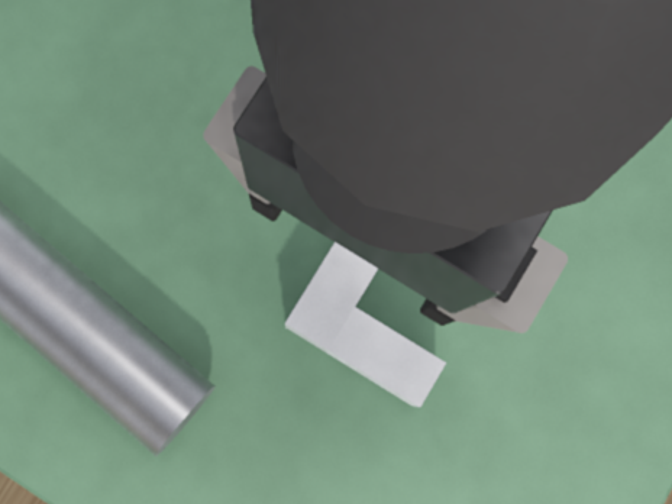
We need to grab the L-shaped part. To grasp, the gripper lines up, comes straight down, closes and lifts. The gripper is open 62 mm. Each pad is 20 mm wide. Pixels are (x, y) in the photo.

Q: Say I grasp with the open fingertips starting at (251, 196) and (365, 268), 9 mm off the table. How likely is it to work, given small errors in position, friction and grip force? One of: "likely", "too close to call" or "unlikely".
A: unlikely
